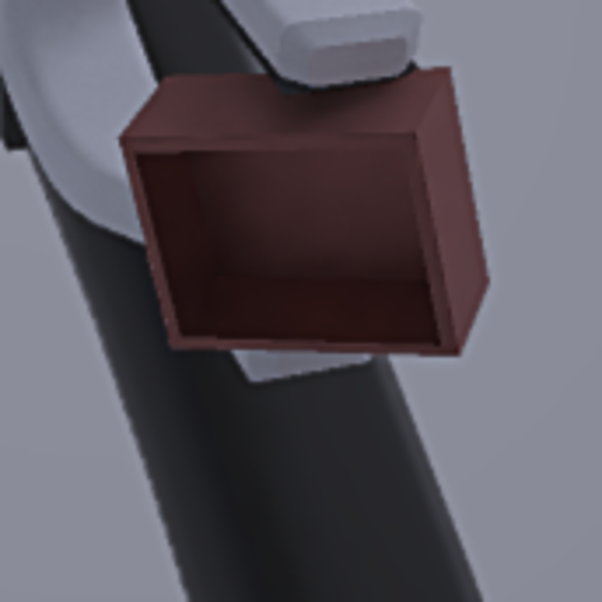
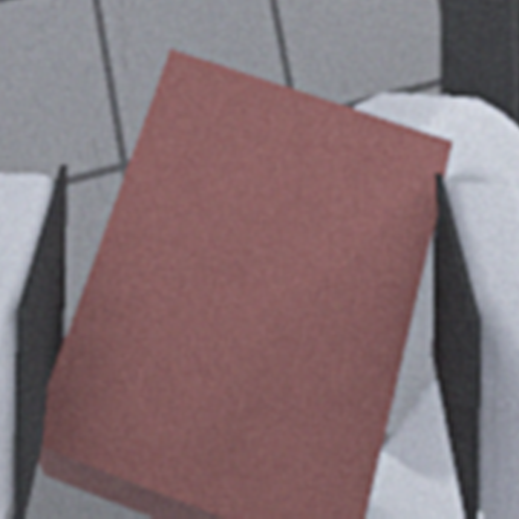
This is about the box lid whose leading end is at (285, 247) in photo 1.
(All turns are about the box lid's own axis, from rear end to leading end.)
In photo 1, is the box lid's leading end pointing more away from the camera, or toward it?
Toward

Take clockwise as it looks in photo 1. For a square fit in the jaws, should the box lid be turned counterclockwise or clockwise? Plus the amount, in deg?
Clockwise, 17°
